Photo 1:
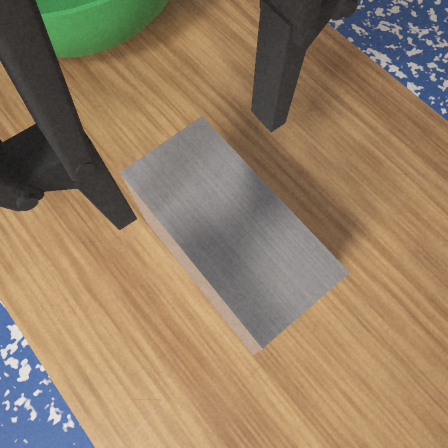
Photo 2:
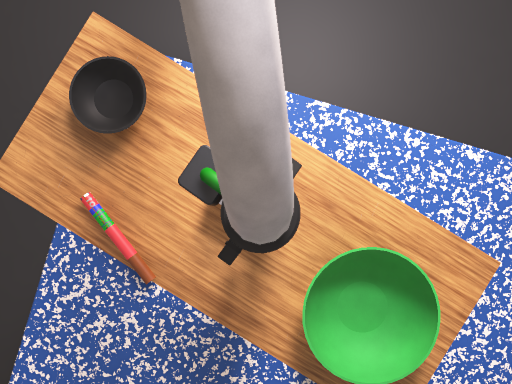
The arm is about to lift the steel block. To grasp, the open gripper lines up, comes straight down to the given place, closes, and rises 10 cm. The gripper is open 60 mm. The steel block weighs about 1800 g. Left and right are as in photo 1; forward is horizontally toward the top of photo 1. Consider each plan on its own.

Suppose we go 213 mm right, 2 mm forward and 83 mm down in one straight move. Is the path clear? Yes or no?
No

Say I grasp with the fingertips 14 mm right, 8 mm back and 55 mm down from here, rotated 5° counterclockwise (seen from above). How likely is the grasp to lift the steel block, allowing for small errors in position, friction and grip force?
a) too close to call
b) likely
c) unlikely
a

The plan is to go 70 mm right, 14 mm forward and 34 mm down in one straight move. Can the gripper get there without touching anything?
No.
